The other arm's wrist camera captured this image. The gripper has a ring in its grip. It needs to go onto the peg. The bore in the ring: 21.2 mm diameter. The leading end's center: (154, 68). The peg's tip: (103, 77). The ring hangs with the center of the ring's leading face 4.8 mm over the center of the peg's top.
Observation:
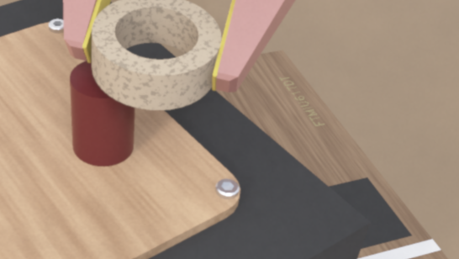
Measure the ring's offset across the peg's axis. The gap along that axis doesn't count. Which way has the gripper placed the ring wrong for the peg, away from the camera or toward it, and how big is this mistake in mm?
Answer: Toward the camera, 2 mm.

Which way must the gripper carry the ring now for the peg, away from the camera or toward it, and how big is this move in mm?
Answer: Away from the camera, 2 mm.

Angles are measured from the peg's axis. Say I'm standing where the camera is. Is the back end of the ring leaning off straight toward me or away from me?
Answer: Toward

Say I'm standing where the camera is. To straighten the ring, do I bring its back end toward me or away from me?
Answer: Away
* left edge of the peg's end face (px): (69, 76)
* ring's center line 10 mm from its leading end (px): (156, 37)
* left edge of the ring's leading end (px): (92, 65)
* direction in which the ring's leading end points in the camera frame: [-0.06, 0.68, 0.73]
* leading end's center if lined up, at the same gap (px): (103, 62)
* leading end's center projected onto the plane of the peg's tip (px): (153, 82)
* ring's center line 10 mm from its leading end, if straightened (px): (155, 36)
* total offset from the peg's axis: 14 mm
